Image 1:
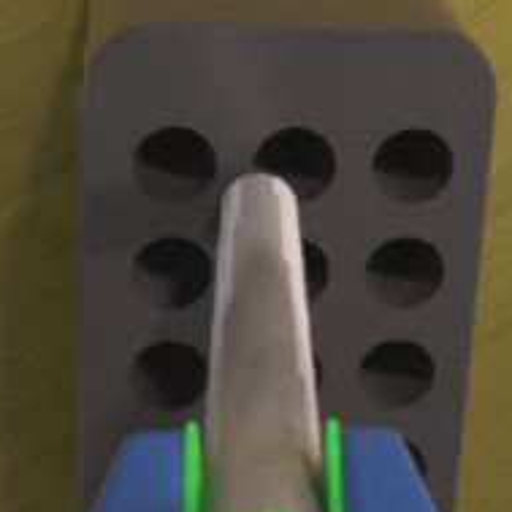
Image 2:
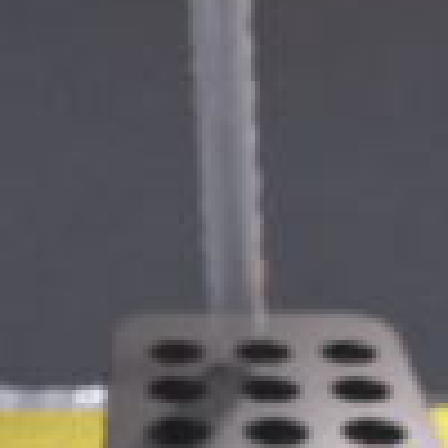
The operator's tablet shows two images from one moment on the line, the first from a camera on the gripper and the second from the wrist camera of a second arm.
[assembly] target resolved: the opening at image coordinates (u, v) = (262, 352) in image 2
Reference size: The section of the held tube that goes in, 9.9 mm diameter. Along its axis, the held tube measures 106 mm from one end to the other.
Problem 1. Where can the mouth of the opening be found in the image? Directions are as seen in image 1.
(294, 166)

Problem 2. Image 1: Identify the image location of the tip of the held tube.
(259, 207)

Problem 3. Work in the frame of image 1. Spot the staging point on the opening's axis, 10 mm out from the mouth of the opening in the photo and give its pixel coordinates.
(302, 198)

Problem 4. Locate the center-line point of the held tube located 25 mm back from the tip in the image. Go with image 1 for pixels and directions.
(259, 273)

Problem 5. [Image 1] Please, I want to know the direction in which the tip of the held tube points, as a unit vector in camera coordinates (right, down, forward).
[-0.02, -0.17, 0.99]

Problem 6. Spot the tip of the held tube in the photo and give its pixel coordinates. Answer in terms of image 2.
(237, 335)

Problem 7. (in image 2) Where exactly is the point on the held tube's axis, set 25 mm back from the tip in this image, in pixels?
(229, 199)

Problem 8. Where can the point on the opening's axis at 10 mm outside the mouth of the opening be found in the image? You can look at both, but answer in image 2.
(264, 302)

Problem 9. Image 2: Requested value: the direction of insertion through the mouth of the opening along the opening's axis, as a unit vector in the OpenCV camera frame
[-0.01, 0.90, 0.44]

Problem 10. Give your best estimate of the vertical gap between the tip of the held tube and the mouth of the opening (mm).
5.0

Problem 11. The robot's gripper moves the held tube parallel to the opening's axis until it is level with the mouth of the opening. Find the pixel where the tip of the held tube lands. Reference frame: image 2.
(236, 360)

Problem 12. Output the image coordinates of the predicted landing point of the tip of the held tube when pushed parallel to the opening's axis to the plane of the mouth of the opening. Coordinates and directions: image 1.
(256, 191)

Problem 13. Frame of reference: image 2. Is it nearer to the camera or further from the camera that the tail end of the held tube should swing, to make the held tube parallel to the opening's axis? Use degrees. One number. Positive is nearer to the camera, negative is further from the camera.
8.1

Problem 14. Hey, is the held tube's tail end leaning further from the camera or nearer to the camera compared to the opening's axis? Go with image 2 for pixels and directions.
further

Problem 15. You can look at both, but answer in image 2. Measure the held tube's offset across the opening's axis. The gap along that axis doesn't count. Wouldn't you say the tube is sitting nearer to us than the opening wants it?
Yes

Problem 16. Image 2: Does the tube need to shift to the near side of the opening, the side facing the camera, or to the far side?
far

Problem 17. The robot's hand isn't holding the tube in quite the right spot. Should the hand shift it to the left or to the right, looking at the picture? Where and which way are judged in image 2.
It should shift it to the right.

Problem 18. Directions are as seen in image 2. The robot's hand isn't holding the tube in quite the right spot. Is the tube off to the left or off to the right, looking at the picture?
It's off to the left.

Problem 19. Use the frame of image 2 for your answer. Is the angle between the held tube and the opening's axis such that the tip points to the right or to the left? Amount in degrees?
5.0° right

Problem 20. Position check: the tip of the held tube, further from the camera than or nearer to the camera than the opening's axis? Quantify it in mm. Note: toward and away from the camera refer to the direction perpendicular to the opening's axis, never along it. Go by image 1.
2.5 mm further
